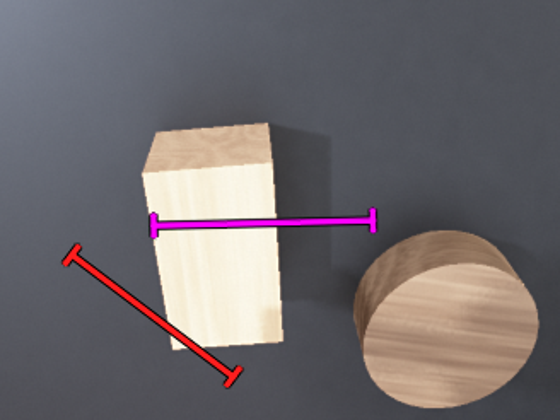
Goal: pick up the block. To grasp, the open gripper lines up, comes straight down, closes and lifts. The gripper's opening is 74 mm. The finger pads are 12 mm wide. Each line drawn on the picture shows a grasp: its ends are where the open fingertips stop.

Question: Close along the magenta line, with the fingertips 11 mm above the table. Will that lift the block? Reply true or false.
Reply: true
